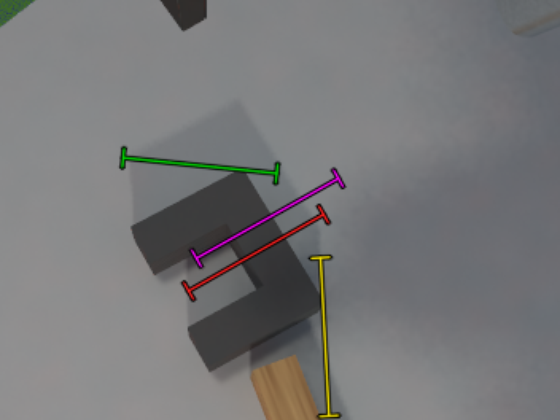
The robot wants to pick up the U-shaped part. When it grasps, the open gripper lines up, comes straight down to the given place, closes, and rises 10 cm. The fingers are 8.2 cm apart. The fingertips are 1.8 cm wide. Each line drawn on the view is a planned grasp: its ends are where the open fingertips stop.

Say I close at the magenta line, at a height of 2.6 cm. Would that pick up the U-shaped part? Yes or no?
No
